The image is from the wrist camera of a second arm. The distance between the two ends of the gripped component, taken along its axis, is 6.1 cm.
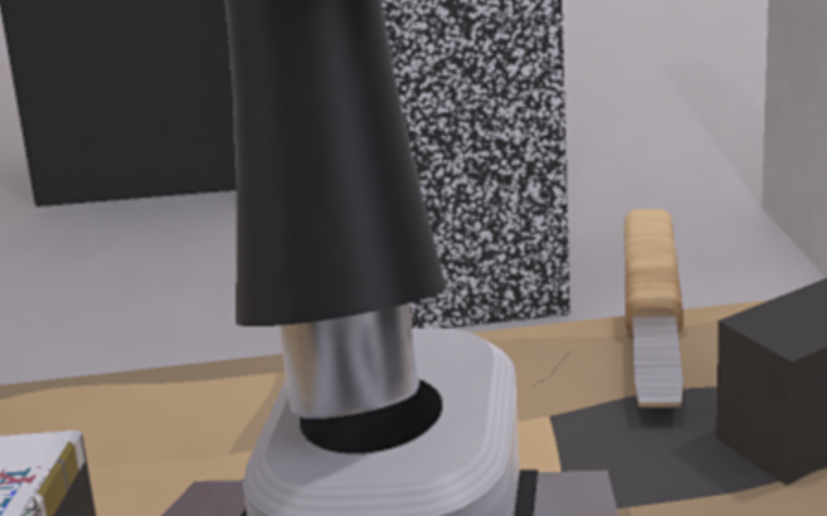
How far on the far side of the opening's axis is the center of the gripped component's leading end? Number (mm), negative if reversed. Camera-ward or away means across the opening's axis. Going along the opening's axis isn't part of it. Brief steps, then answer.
Leading end at (356, 399), opening at (372, 411)
Gap along the axis ≈ 2.3 mm
Pushed straight in, it lands at (358, 424)
Its miss has a component of 10.3 px nearer to the camera
Scale that way ≈ 6.79 px/mm
Offset = 10.3 / 6.79 = 1.5 mm
Answer: -1.5
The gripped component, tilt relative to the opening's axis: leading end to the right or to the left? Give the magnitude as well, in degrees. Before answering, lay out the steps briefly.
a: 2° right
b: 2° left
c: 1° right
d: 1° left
Leading end at (356, 399)
30 mm back along its center line: (308, 32)
If it were straight, that would be at (322, 38)
The difference has a component of 14.8 px to the left
At about 13.44 px/mm, that's 14.8 / 13.44 = 1.1 mm
Its rear end leans asin(1.1 / 30) = 2° that way, so its leading end points to the right
Answer: a
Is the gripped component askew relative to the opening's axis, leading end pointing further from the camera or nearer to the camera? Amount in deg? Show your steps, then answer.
If it were straight, the gripped component would be seen about 58° from end-on
It's seen about 78° from end-on
Its rear end leans 78 - 58 = 20° further from the camera, so its leading end points nearer to the camera
Answer: 20° nearer
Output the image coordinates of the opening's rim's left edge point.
(299, 422)
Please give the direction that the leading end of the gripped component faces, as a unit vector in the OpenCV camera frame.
[0.14, 0.99, -0.03]
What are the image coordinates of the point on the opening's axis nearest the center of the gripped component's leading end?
(370, 387)
